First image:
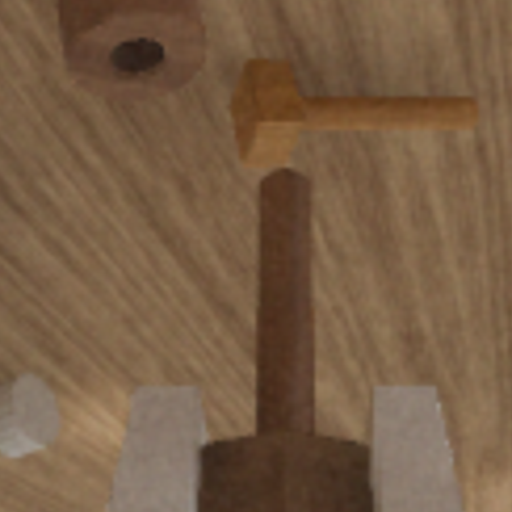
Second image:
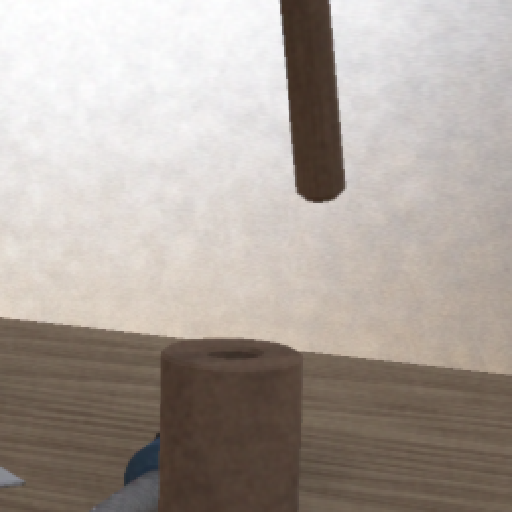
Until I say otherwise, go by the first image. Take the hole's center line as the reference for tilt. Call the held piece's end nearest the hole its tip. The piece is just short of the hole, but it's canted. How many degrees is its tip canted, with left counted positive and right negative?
-12°
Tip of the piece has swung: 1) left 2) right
2
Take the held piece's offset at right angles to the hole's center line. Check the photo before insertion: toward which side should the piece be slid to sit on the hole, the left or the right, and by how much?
The left, 13.0 mm
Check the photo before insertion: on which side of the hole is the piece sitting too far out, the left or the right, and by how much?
The right, 13.0 mm
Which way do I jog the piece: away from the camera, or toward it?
toward
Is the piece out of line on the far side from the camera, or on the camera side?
On the far side from the camera, 3.8 mm.
